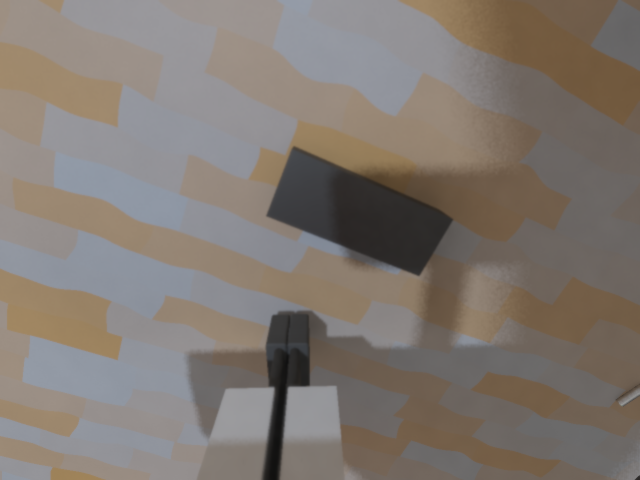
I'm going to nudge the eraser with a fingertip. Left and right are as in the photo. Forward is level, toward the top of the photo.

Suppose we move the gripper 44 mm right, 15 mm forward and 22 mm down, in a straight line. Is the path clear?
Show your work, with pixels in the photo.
Path of the gripper's tip: (291, 340) to (392, 279)
Height above the table: 5 mm to -17 mm
After 12 mm, a finger hits the table at (317, 301).
Answer: No

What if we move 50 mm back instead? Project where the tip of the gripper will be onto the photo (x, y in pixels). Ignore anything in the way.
(295, 430)

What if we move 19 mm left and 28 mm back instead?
(249, 394)
